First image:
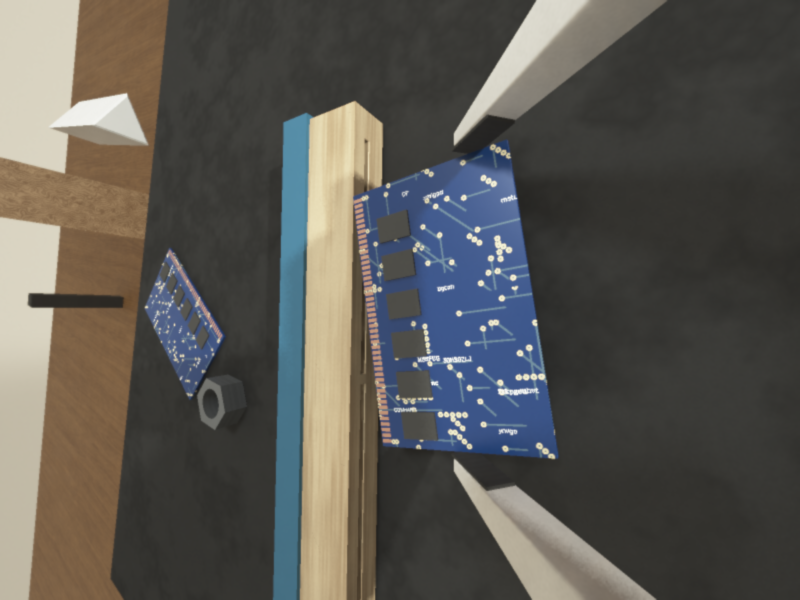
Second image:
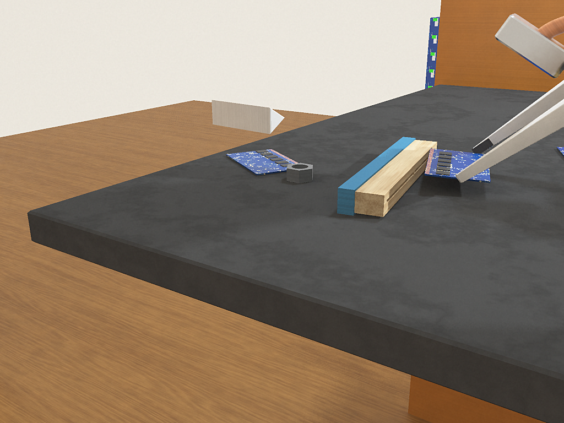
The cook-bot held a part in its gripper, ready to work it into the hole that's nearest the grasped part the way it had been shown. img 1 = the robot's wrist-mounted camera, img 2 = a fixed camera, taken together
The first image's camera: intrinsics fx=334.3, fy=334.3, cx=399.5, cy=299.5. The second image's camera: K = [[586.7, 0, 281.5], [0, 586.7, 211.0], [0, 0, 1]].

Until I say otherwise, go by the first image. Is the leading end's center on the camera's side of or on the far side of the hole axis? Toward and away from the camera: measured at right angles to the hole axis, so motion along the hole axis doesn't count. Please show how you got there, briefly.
The first image: leading end at (368,317), hole at (365,256)
The second image: leading end at (427,160), hole at (425,160)
Let g be the gap along the axis, d the offset away from the first image's camera, and s the offset downward in the first image
s ≈ 24.2 mm
In the first image it looks -1.0 mm out along the axis: 0.79 g + 0.6 d - 0.07 s = -1.0
In the second image it looks -0.2 mm across the axis (down is positive): 0.95 d + 0.32 s = -0.2
Solving: g = 7.2 mm, d = -8.4 mm
Answer: camera's side
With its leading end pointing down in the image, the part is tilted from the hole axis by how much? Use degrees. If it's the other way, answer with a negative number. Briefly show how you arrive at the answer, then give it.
Leading end at (368,317)
50 mm back along its center line: (502,297)
If it were straight, that would be at (502,322)
The difference has a component of 24.2 px up in the image
At about 3.29 px/mm, that's 24.2 / 3.29 = 7.4 mm
Its tail end leans asin(7.4 / 50) = 9° that way, so its leading end points down in the image
Answer: 9
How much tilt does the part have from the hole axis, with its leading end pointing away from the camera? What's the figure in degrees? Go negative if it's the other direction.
-3
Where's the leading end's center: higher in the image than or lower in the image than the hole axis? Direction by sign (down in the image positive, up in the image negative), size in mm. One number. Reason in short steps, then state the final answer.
Leading end at (368,317), hole at (365,256)
Gap along the axis ≈ 7.2 mm
Pushed straight in, it lands at (353,317)
Its miss has a component of 60.7 px down in the image
Scale that way ≈ 2.51 px/mm
Offset = 60.7 / 2.51 = 24.2 mm
Answer: 24.2
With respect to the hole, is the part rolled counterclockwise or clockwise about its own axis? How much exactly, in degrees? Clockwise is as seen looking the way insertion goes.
counterclockwise, 1°
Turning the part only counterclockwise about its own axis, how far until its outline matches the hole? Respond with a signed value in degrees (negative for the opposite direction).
-1
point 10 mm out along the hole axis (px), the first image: (385,254)
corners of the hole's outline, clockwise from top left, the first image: (365,142), (368,145), (365,369), (361,370)
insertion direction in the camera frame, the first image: [-0.85, 0.00, 0.53]
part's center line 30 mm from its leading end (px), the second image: (458,164)
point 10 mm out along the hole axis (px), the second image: (434,161)
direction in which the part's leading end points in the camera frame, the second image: [-0.96, -0.13, 0.25]
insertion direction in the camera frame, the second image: [-0.91, -0.14, 0.40]
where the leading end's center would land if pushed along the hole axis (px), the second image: (420,160)
